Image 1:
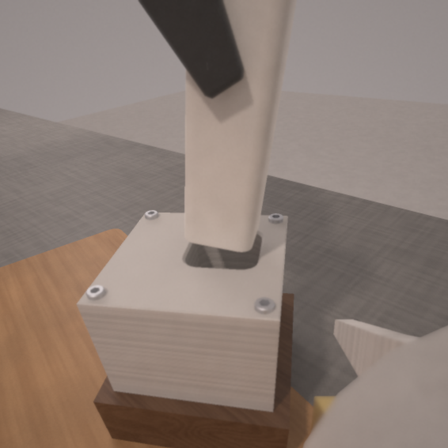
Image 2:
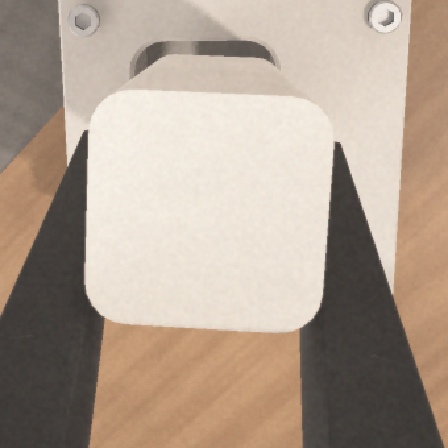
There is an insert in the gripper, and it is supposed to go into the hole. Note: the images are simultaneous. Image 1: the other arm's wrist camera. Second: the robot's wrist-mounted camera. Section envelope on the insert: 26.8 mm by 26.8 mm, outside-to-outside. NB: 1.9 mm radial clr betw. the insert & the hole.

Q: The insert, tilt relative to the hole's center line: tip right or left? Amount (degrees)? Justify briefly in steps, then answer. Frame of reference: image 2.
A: Tip at (212, 120)
50 mm back along its center line: (210, 157)
If it were straight, that would be at (207, 199)
The difference has a component of 1.5 px right
At about 6.44 px/mm, that's 1.5 / 6.44 = 0.2 mm
Its back end leans asin(0.2 / 50) = 0° that way
So: 0 deg
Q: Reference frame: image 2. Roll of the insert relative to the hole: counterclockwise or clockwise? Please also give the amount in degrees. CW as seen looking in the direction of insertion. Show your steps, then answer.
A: Across its tip, its midline runs from (148, 117) to (277, 123)
Matched to the hole, that would run from (148, 121) to (277, 120)
So it's rolled about 3° clockwise
So: clockwise, 3 deg
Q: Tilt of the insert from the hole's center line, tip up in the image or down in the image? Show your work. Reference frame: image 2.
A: Tip at (212, 120)
50 mm back along its center line: (210, 157)
If it were straight, that would be at (207, 199)
The difference has a component of 40.9 px up in the image
At about 6.12 px/mm, that's 40.9 / 6.12 = 6.7 mm
Its back end leans asin(6.7 / 50) = 8° that way, so its tip points down in the image
So: down
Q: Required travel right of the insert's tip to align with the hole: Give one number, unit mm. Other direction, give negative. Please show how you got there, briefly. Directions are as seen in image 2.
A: Tip at (212, 120), hole at (205, 111)
Gap along the axis ≈ 9.0 mm
Pushed straight in, it lands at (213, 110)
Its miss has a component of 8.3 px right
Scale that way ≈ 4.59 px/mm
Offset = 8.3 / 4.59 = 1.8 mm
So: -1.8
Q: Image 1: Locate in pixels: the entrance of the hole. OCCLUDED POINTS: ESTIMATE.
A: (224, 246)
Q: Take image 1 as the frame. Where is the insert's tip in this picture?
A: (223, 230)
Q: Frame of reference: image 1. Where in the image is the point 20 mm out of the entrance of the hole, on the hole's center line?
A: (222, 202)
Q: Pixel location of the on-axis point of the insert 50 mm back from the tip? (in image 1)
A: (236, 88)
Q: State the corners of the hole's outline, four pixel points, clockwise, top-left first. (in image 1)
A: (198, 228), (263, 230), (256, 269), (180, 265)
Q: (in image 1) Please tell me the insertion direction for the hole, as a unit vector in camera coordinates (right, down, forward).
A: [0.07, 0.76, 0.65]
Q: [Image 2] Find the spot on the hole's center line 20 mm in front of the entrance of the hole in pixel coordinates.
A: (202, 135)
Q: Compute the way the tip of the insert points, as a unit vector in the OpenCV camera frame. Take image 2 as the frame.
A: [0.07, -0.18, 0.98]
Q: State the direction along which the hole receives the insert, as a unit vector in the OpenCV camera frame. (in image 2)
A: [0.07, -0.31, 0.95]
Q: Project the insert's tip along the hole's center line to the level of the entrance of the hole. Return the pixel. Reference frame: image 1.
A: (224, 249)
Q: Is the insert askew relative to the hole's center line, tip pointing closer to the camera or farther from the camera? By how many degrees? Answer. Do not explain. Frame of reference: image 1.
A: farther, 2 deg
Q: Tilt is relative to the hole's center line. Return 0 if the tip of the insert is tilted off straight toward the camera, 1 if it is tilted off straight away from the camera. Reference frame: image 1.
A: 1
